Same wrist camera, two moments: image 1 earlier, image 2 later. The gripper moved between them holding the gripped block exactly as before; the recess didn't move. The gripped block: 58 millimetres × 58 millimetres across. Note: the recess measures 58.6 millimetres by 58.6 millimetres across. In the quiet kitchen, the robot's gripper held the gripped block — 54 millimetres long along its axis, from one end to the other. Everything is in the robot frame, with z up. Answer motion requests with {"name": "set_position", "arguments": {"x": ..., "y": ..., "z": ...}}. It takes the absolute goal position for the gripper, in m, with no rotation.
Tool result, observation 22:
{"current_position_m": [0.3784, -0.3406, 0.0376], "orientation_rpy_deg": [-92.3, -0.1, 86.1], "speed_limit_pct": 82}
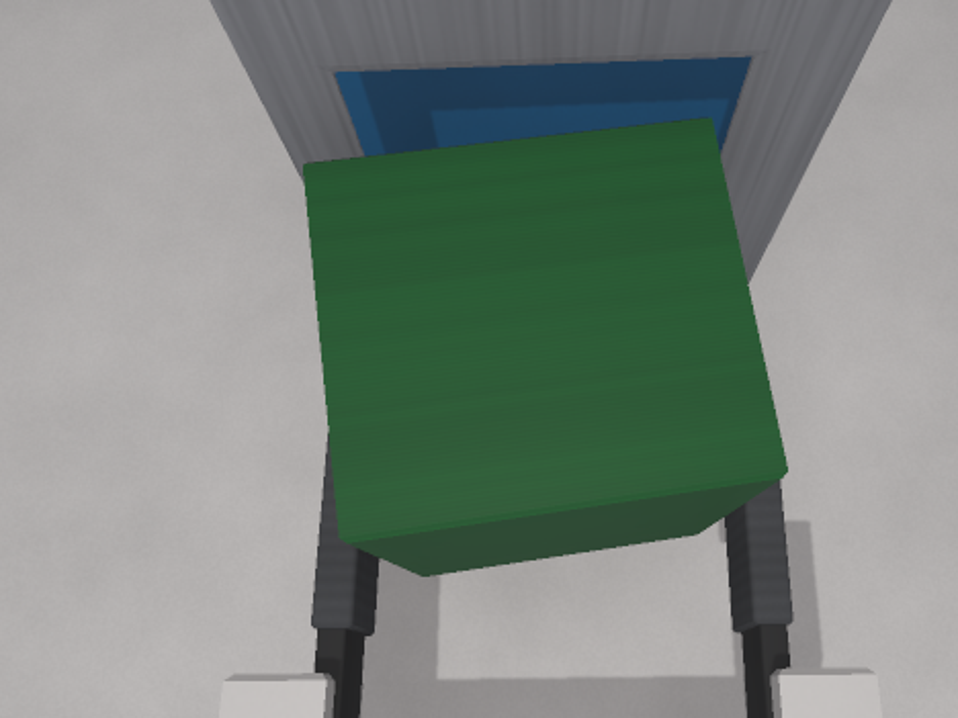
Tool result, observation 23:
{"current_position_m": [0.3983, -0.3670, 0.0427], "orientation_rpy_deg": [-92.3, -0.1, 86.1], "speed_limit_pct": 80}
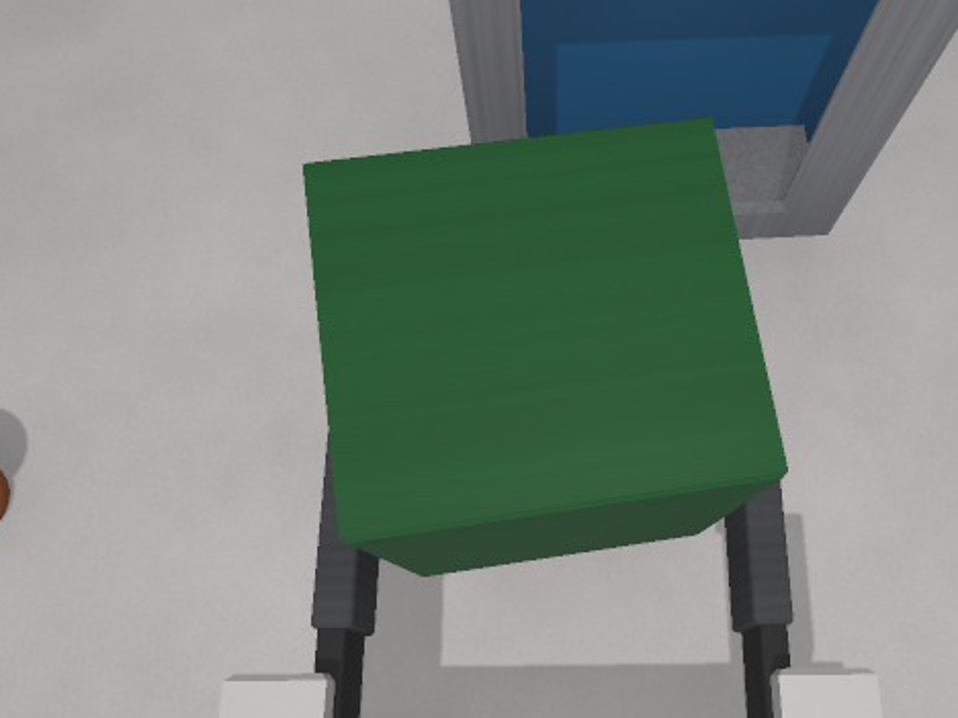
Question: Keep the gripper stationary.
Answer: {"name": "set_position", "arguments": {"x": 0.3983, "y": -0.3670, "z": 0.0427}}
